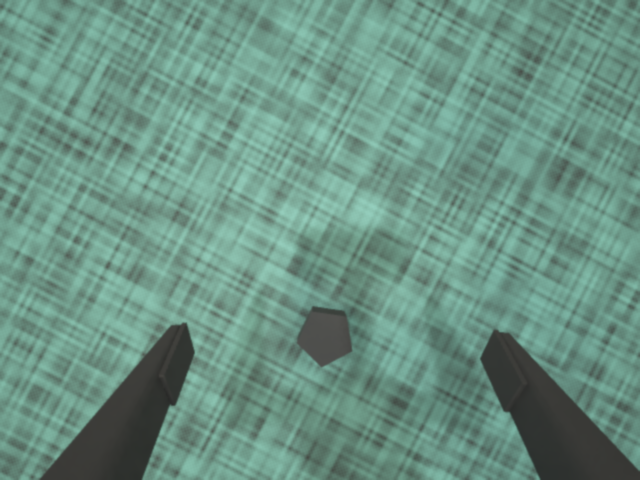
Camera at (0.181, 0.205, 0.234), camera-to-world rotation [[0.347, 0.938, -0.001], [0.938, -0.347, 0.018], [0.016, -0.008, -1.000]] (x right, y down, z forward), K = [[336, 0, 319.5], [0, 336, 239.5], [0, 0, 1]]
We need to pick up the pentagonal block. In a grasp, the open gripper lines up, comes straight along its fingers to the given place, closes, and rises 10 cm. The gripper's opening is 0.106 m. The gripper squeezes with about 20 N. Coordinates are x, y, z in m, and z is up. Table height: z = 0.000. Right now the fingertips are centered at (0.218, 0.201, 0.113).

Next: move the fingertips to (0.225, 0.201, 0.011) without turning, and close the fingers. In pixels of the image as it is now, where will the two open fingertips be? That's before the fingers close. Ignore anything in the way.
(252, 304) and (412, 308)

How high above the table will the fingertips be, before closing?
0.011 m

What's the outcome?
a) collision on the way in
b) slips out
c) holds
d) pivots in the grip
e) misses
c
